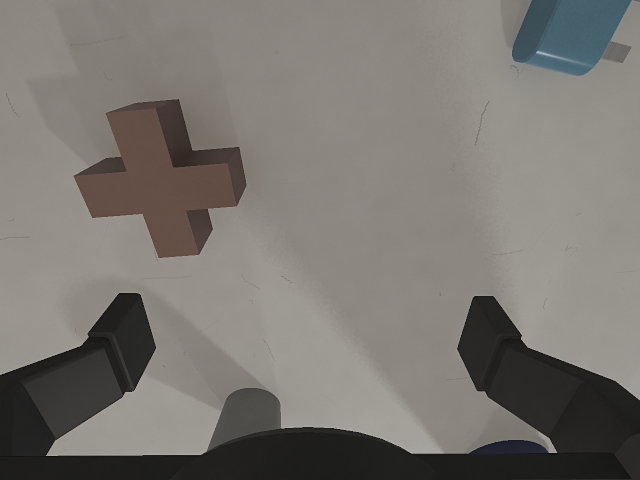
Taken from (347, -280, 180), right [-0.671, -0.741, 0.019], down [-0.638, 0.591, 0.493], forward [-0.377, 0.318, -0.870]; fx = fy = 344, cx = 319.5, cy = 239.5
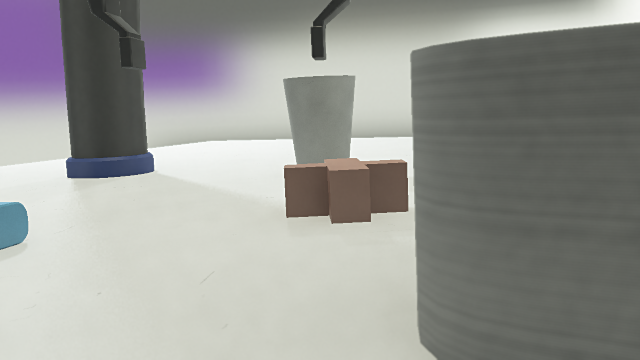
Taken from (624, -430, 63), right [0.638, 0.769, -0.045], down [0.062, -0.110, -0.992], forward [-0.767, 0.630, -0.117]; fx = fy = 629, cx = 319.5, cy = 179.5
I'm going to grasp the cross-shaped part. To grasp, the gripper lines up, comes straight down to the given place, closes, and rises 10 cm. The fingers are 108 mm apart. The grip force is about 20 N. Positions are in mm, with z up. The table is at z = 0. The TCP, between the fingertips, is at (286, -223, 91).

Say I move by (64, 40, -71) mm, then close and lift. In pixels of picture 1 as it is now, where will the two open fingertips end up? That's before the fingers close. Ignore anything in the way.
(47, 189) and (271, 192)

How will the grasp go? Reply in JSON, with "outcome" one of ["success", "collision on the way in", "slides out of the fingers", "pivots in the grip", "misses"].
{"outcome": "success"}
